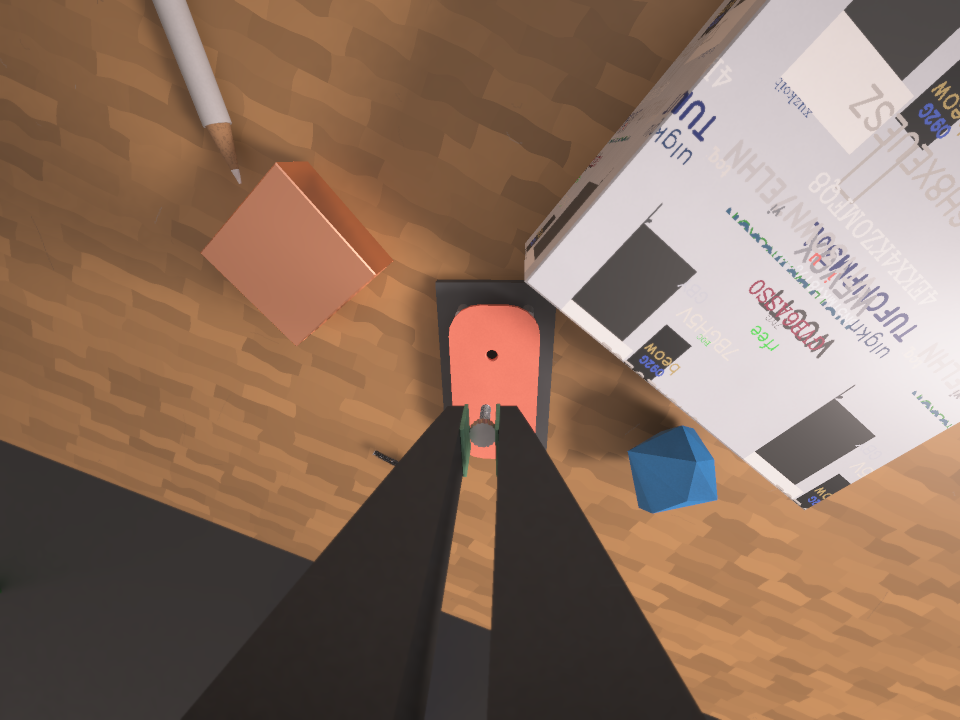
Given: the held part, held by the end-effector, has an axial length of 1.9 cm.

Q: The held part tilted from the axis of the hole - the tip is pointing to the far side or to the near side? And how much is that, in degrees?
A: 4.9 degrees to the far side
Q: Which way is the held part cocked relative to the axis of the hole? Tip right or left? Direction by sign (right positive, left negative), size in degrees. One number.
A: -1.4
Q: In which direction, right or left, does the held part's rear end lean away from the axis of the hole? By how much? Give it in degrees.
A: 1.4 degrees right
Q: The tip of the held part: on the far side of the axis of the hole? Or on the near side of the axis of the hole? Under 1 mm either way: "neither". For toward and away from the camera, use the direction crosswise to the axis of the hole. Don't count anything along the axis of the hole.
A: far side
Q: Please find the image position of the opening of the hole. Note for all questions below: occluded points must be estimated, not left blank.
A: [491, 355]
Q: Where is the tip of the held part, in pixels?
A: [485, 408]
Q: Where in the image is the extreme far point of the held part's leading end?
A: [485, 413]
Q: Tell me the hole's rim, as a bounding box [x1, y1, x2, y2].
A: [486, 350, 497, 360]
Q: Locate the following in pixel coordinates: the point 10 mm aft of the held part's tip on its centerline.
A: [484, 421]
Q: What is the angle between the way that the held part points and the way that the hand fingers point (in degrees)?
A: 0.0
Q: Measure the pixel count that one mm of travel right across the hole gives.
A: 2.2
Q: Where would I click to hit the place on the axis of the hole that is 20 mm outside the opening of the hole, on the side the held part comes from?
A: [488, 376]
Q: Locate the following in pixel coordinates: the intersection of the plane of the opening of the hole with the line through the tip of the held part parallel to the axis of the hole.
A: [492, 365]
